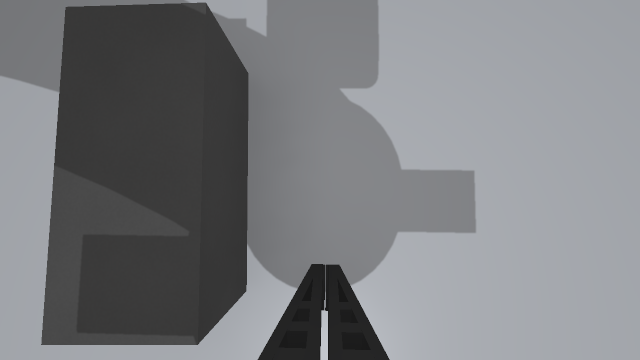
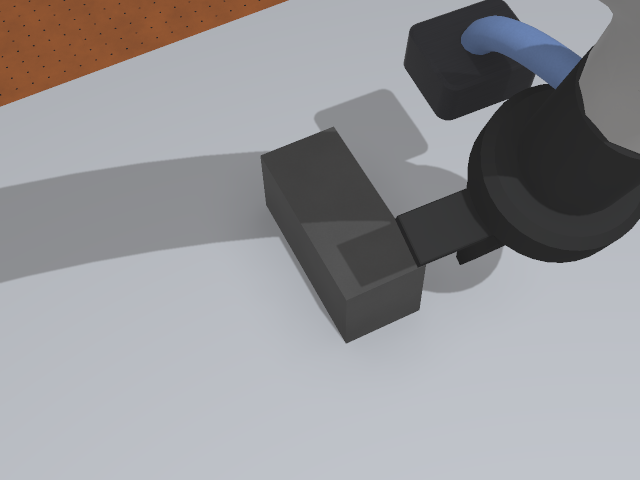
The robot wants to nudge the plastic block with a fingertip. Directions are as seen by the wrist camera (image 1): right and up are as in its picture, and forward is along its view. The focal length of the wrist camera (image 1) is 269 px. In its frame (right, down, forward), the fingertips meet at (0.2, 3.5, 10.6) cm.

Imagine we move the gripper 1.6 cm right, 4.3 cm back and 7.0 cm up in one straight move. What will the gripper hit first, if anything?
Nothing
